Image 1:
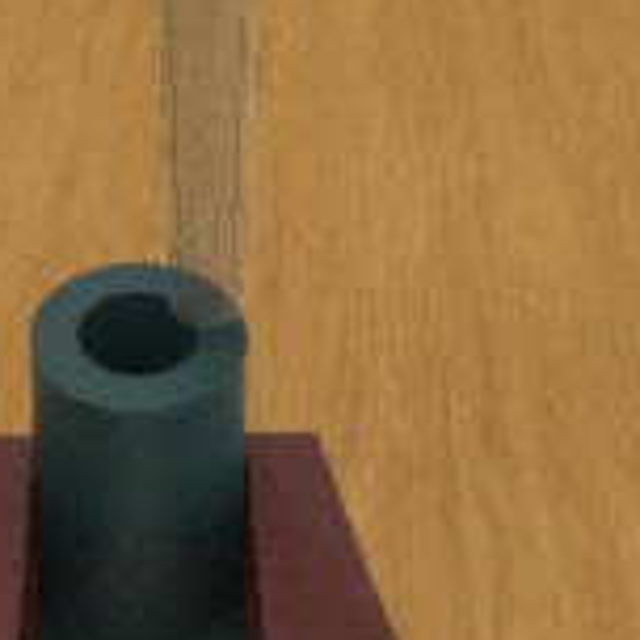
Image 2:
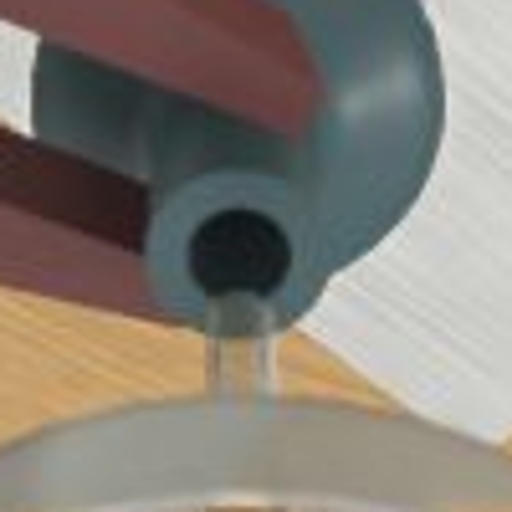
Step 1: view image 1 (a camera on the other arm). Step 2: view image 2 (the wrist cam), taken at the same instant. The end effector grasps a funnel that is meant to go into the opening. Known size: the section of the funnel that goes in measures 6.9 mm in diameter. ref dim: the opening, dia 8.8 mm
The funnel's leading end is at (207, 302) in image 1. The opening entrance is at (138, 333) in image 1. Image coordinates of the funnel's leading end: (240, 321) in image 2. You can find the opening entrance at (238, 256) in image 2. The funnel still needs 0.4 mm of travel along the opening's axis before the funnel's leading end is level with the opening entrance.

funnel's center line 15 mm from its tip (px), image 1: (206, 129)
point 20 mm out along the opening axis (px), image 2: (239, 375)

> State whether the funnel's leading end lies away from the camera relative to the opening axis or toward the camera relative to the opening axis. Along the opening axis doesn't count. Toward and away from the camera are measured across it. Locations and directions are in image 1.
away

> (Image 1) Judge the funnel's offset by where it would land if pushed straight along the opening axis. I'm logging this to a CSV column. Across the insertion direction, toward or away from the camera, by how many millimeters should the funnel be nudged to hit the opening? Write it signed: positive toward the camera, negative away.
3
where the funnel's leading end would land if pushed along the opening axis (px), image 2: (240, 319)

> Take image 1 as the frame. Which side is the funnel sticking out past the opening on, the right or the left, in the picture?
right

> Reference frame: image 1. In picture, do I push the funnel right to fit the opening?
No
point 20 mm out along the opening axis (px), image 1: (135, 95)

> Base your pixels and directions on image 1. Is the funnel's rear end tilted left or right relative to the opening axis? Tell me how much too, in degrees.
1° left
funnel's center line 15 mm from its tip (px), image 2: (241, 410)
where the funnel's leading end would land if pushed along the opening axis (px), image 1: (207, 306)

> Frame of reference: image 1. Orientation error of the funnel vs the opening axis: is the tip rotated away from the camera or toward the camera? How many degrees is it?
0°
